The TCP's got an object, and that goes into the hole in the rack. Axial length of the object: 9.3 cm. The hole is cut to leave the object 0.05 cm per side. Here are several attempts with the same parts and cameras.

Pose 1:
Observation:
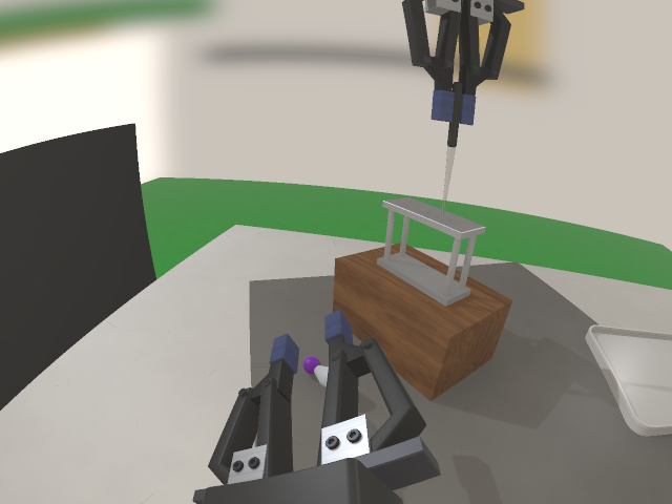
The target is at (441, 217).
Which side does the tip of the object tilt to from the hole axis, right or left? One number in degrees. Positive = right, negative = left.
0

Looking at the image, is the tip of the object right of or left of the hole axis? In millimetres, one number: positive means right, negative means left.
0.0

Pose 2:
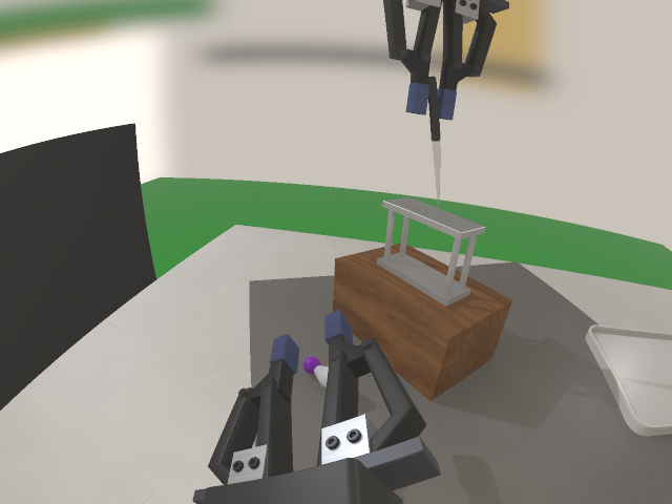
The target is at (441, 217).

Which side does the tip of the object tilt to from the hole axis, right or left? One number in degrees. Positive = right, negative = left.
+9

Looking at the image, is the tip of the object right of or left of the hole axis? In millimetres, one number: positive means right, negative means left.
-3.3

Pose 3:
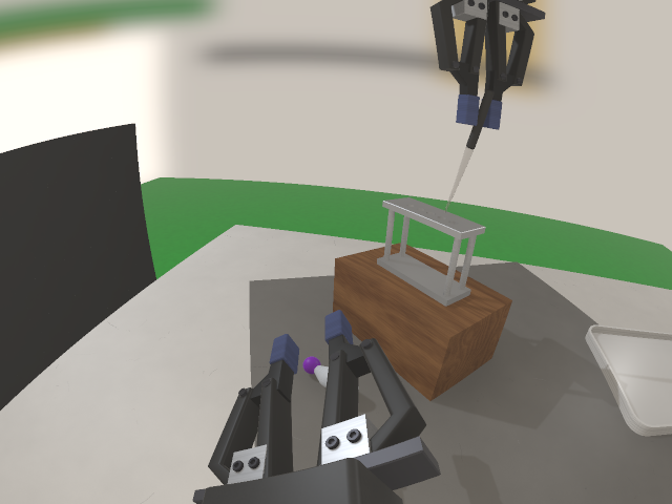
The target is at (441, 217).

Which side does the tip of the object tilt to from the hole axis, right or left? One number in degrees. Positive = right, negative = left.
-13

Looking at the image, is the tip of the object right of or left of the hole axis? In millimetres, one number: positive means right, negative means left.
+1.5
